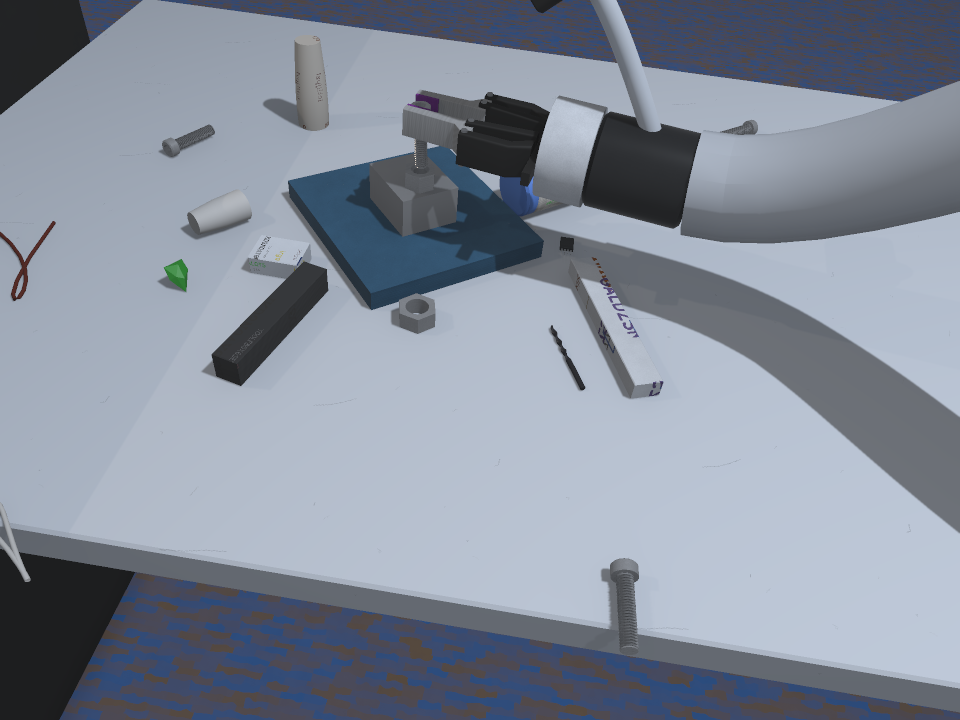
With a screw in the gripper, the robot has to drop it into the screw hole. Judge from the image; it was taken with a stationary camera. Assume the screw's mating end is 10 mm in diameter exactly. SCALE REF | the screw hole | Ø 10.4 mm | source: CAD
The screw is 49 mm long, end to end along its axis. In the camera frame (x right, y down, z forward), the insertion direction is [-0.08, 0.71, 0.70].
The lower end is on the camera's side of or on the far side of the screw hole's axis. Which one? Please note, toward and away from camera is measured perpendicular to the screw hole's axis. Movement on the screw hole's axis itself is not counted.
far side
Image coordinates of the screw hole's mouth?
(420, 169)
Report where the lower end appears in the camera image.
(421, 165)
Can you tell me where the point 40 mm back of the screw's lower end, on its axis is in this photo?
(420, 117)
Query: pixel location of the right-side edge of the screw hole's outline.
(426, 169)
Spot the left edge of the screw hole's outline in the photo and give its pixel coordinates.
(413, 168)
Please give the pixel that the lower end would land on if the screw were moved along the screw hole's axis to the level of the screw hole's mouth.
(421, 167)
